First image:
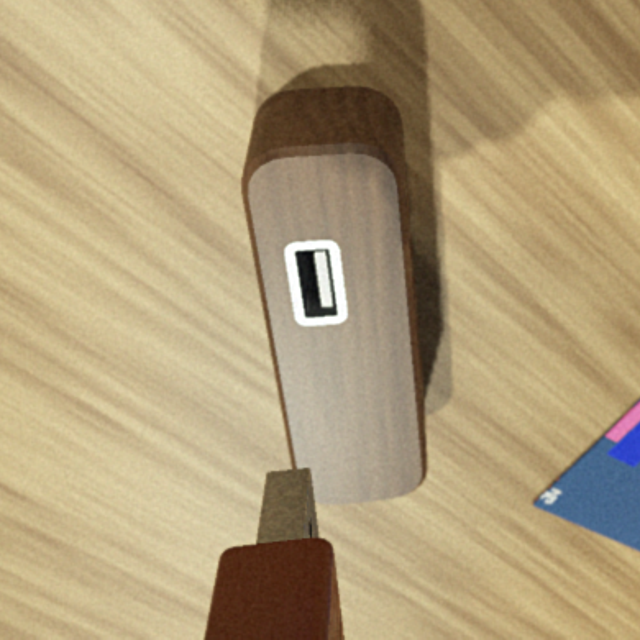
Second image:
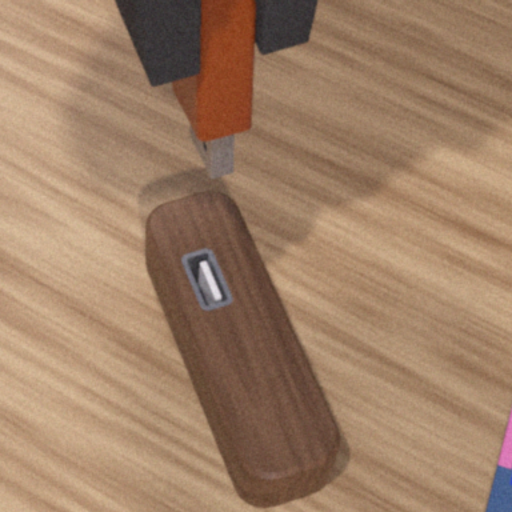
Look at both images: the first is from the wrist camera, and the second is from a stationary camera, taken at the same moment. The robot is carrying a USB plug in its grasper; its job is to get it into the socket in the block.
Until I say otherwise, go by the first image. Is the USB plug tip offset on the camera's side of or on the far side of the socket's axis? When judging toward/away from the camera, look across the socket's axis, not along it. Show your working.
The first image: leading end at [294, 513], socket at [316, 283]
The second image: leading end at [211, 154], socket at [206, 279]
Let g be the gap along the axis, d the offset away from the first image's camera, and s the offset to the right in the first image
s ≈ -0.3 mm
In the first image it looks 24.1 mm out along the axis: 0.62 g + 0.78 d = 24.1
In the second image it looks 23.3 mm out along the axis: 0.51 g - 0.84 d + 0.21 s = 23.3
Solving: g = 41.9 mm, d = -2.4 mm
=> camera's side

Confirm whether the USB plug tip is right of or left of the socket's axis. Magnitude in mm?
left, 0.3 mm

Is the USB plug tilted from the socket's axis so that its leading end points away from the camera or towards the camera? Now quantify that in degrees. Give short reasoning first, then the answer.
Leading end at [294, 513]
10 mm back along its center line: [286, 585]
If it were straight, that would be at [287, 596]
The difference has a component of 9.5 px towards the camera
At about 6.56 px/mm, that's 9.5 / 6.56 = 1.4 mm
Its back end leans asin(1.4 / 10) = 8° that way, so its leading end points away from the camera
=> away, 8°

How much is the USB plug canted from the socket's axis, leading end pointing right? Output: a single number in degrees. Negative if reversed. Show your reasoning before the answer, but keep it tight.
Leading end at [294, 513]
10 mm back along its center line: [286, 585]
If it were straight, that would be at [287, 596]
The difference has a component of 1.5 px left
At about 10.59 px/mm, that's 1.5 / 10.59 = 0.1 mm
Its back end leans asin(0.1 / 10) = 1° that way, so its leading end points right
=> 1
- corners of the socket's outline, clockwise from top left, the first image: [293, 249], [330, 246], [339, 316], [304, 319]
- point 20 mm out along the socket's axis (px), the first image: [308, 385]
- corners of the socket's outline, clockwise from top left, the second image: [185, 258], [207, 252], [228, 300], [206, 306]
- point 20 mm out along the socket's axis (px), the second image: [210, 228]
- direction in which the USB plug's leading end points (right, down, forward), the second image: [0.06, 0.60, 0.80]
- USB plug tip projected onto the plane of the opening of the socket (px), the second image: [203, 269]
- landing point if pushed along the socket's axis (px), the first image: [316, 269]
